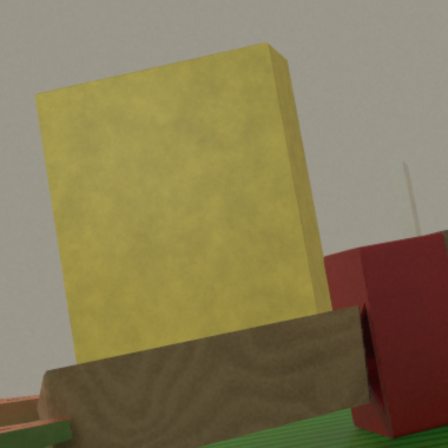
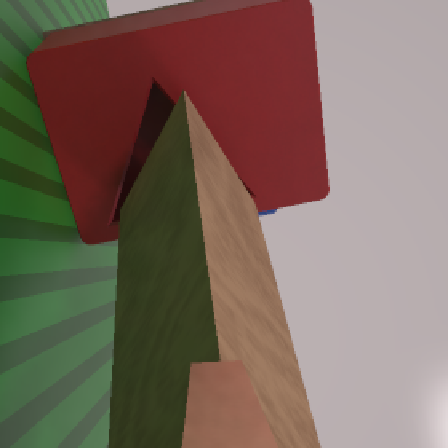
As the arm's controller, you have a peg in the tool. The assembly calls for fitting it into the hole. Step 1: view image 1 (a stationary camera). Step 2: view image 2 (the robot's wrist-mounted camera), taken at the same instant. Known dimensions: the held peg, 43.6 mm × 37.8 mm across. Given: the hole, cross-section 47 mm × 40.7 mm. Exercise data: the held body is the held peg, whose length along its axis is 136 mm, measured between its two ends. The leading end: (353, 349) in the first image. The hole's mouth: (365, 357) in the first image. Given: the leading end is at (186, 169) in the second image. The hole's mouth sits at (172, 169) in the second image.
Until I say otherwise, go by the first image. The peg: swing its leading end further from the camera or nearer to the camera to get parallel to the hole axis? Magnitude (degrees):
Nearer, 7.9°
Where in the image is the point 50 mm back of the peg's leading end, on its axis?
(250, 373)
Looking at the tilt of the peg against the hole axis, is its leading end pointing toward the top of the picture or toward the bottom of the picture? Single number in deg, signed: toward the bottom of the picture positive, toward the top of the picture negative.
-0.9
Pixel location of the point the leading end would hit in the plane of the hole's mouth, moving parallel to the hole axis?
(363, 347)
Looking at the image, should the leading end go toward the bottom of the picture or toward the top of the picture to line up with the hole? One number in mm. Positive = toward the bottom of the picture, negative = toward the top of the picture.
4.7
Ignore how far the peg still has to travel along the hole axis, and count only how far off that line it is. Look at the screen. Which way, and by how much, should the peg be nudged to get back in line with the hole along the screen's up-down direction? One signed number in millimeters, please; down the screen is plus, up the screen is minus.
+4.7 mm
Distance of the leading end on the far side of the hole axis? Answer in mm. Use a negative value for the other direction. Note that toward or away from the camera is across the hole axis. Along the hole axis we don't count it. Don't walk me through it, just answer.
0.4
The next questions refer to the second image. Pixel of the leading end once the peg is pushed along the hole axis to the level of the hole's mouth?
(186, 164)
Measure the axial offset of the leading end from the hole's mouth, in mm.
4.5 mm
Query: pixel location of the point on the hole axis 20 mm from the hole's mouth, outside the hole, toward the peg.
(173, 191)
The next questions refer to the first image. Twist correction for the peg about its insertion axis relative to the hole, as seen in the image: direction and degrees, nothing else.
counterclockwise 9.3°
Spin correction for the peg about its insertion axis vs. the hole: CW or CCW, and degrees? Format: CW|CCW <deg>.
CCW 9.3
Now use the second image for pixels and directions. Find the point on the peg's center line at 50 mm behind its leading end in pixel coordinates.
(196, 256)
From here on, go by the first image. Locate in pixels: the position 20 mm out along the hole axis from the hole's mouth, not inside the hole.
(323, 366)
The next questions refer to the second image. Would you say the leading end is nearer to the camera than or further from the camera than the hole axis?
Nearer
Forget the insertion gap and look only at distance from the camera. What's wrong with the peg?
Too close to the camera.
